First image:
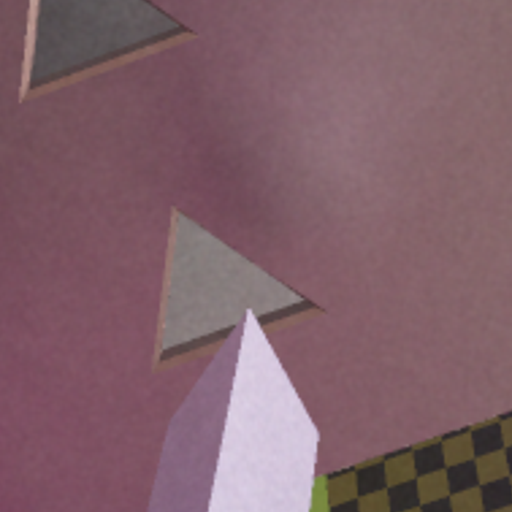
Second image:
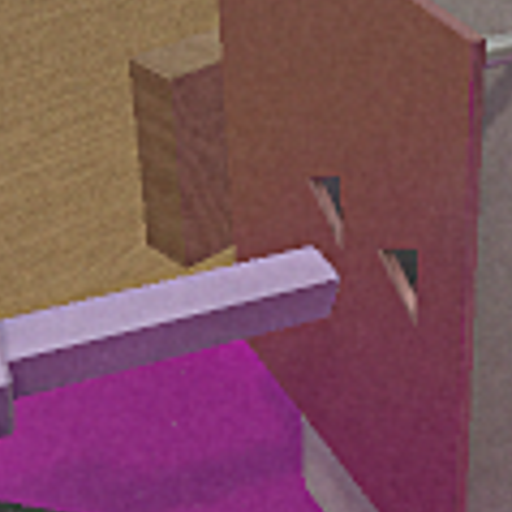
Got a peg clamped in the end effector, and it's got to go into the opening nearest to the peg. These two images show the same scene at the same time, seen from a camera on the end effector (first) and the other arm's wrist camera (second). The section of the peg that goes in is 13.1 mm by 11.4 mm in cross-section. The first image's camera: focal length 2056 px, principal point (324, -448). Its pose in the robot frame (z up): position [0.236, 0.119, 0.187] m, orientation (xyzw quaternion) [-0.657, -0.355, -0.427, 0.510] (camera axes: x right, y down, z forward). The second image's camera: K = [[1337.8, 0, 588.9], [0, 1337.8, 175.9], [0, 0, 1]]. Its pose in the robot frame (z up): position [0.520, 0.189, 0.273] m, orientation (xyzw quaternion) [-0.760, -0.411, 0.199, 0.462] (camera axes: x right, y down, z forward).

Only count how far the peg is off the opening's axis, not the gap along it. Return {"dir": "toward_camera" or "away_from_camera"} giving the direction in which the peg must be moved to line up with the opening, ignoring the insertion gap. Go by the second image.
{"dir": "away_from_camera"}
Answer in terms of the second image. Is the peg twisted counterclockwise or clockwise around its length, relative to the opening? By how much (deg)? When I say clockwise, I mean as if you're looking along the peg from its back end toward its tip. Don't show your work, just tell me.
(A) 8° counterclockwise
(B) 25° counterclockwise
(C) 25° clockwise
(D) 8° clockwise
C
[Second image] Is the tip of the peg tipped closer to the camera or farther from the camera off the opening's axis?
closer
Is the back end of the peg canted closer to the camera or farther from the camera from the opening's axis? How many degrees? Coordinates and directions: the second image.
4° farther
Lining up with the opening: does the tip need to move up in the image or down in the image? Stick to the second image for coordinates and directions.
down
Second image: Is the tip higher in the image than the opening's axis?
yes
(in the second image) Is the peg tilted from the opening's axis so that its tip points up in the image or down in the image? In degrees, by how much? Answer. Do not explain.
3° down
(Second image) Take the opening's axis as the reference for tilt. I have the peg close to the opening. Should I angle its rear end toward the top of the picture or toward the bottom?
Bottom
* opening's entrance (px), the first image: (217, 297)
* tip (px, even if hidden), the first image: (246, 384)
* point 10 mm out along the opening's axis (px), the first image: (208, 362)
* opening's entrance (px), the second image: (402, 274)
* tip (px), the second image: (329, 279)
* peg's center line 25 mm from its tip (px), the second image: (192, 313)
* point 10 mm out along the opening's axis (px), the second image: (354, 289)
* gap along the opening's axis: 15.0 mm
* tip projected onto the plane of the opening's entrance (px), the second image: (402, 257)
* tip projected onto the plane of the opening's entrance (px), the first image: (256, 285)
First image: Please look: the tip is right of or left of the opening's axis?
right
